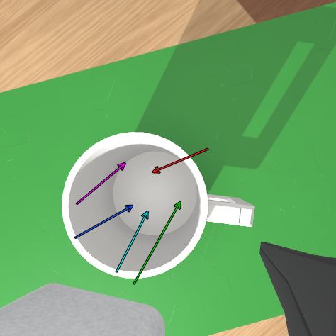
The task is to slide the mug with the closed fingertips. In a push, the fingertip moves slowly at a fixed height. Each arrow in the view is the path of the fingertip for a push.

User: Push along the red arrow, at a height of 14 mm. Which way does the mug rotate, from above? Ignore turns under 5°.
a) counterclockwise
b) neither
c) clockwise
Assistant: a
